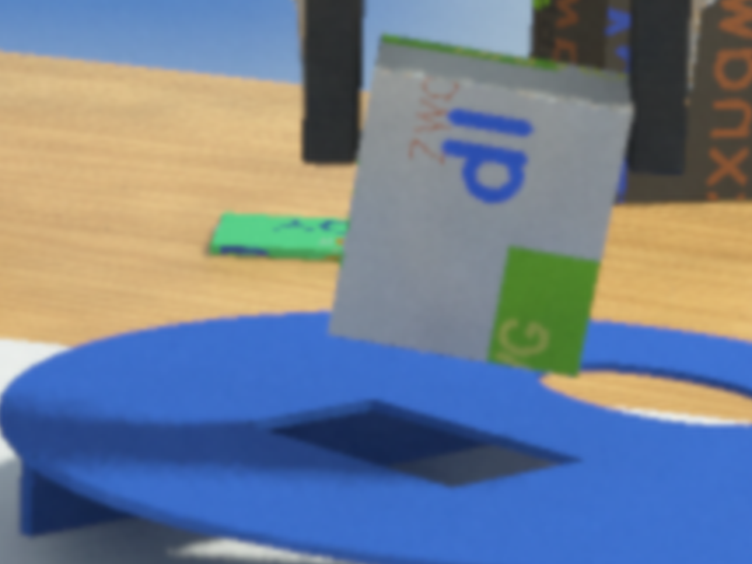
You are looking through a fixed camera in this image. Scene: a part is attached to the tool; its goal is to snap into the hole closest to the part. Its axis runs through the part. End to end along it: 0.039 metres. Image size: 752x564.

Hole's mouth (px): [410, 441]
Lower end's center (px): [454, 333]
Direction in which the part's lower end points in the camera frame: [-0.13, 0.93, 0.35]
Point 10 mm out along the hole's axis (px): [414, 374]
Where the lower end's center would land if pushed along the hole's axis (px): [447, 446]
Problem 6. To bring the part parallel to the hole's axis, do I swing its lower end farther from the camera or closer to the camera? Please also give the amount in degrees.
7° closer
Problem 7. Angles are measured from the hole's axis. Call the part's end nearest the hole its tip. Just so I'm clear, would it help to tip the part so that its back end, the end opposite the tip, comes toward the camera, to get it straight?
No
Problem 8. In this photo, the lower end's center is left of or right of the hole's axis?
Right
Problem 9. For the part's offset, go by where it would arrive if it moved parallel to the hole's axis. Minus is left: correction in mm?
-5.4 mm
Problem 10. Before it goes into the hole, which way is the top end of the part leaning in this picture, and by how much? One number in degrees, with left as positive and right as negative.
-7°
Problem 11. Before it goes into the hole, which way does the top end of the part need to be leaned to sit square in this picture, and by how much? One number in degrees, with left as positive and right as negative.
7°
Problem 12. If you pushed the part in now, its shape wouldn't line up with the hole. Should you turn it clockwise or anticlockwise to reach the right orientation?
Turn it clockwise.
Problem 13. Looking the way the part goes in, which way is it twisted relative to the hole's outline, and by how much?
Counterclockwise, 43°
